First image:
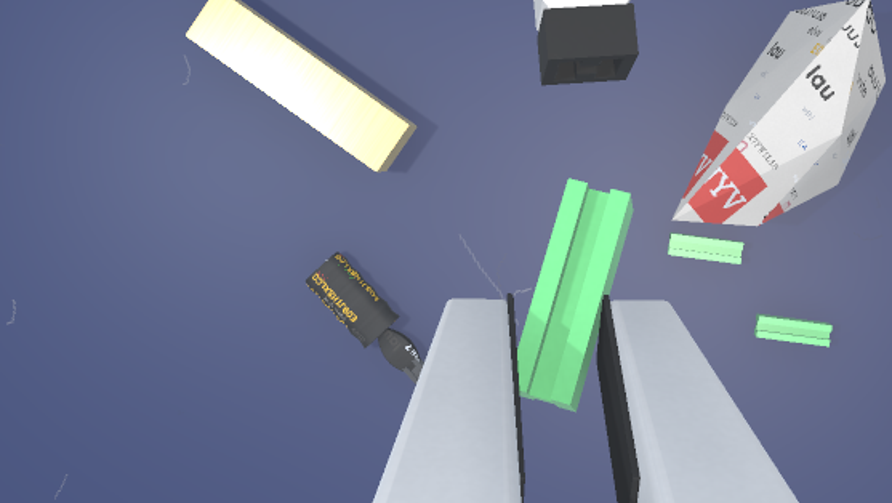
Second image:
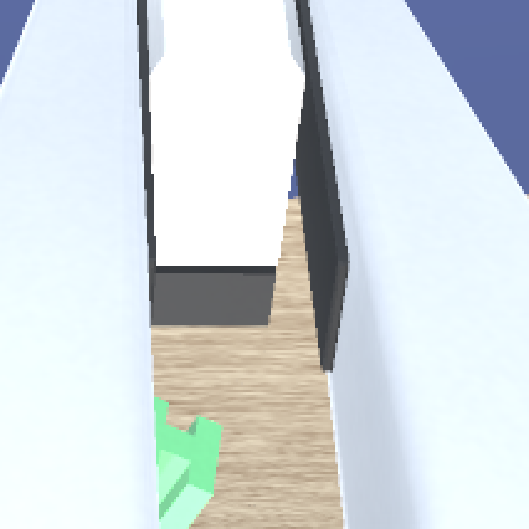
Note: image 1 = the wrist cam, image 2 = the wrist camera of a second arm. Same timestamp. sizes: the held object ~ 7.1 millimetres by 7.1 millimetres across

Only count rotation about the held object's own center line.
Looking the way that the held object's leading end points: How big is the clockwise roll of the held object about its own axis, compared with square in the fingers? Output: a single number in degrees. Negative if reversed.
-12
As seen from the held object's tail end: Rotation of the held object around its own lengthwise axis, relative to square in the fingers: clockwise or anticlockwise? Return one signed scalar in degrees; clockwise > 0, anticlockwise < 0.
-12
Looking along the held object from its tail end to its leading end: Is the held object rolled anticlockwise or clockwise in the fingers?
anticlockwise
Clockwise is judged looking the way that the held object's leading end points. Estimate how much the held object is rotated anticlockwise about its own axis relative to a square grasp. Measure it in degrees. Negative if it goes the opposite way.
12
